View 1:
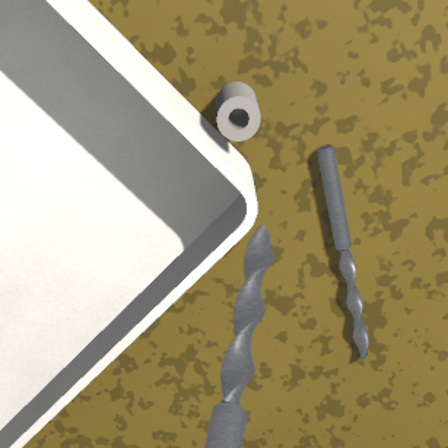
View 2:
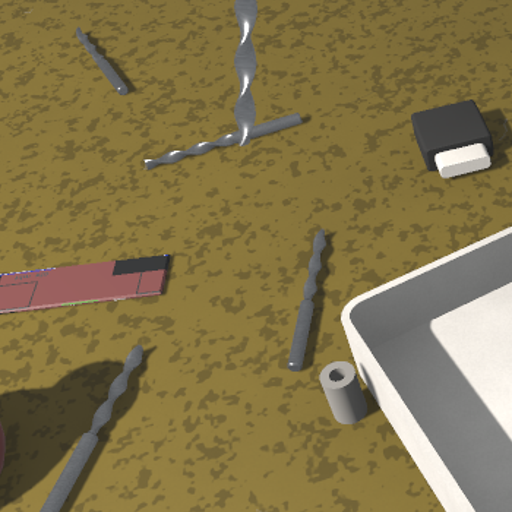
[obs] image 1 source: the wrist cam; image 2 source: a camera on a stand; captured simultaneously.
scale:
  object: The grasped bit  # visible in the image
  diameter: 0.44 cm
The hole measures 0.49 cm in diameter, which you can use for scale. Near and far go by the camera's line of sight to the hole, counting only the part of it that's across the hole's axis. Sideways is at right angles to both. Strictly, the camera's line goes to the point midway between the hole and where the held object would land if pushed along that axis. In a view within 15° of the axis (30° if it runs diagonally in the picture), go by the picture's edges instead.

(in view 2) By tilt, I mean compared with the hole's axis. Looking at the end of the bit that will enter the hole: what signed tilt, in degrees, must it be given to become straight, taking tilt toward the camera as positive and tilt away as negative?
-9°
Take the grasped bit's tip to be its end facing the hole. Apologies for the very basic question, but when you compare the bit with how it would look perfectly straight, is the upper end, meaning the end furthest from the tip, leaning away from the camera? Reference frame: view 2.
Yes
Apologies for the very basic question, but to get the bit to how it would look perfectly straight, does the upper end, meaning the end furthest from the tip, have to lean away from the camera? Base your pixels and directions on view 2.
No
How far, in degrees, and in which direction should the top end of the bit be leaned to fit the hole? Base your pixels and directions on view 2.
19° to the left
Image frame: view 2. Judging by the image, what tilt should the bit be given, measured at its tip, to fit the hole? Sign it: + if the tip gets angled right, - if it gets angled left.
19°
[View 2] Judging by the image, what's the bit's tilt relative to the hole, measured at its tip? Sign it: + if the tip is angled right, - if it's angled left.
-19°
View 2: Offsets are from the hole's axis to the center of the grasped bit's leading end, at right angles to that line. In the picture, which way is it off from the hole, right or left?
left
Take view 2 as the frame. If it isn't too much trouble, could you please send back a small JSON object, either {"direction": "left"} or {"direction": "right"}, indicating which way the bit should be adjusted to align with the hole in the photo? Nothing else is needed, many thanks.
{"direction": "right"}
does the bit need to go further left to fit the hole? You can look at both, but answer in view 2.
no
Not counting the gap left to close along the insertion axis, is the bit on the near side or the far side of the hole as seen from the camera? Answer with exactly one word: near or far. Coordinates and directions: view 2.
near
